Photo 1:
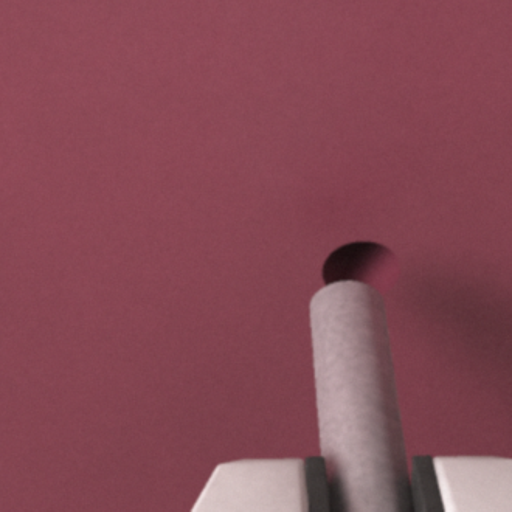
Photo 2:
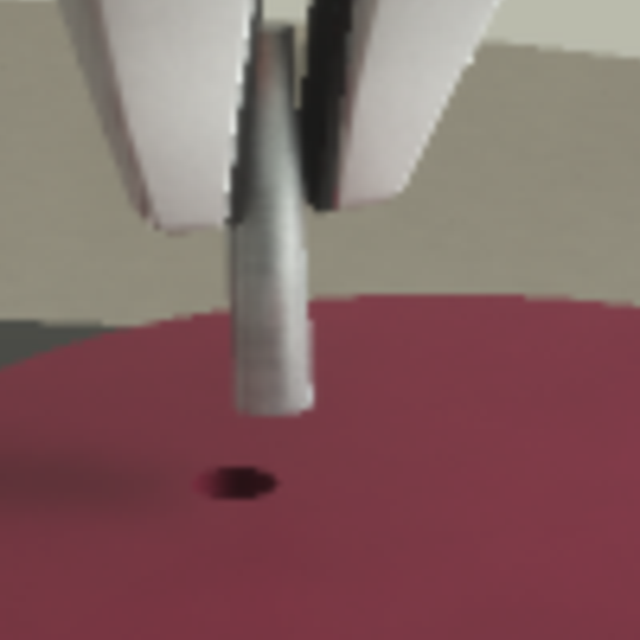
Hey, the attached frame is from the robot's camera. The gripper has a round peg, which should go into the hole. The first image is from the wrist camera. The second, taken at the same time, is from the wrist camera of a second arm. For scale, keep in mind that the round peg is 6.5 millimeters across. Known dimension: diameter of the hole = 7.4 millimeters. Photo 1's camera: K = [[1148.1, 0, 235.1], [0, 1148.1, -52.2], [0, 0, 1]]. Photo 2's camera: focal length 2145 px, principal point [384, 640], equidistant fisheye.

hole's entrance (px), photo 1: [361, 271]
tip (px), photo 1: [346, 306]
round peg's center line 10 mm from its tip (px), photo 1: [358, 407]
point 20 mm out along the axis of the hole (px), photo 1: [387, 450]
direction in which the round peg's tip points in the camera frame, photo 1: [-0.01, -0.54, 0.84]
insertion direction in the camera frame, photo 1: [-0.01, -0.46, 0.89]
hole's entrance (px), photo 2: [234, 483]
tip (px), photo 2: [273, 404]
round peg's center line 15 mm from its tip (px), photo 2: [264, 227]
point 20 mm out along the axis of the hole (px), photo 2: [230, 257]
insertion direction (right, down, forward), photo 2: [-0.01, 0.89, 0.45]
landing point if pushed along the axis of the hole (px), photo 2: [274, 490]
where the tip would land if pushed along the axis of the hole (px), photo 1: [339, 245]

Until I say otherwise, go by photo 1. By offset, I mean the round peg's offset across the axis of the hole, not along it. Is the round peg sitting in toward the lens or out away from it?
in

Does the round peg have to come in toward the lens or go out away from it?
out

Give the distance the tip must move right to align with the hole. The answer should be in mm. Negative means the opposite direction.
2

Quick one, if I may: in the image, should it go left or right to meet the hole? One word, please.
right

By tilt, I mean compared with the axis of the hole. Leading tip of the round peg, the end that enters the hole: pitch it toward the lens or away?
Away

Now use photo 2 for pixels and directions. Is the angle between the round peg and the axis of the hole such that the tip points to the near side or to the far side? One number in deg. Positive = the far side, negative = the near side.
-4.9

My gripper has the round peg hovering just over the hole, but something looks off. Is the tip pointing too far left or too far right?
Too far right.

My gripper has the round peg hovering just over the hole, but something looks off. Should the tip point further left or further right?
Further left.
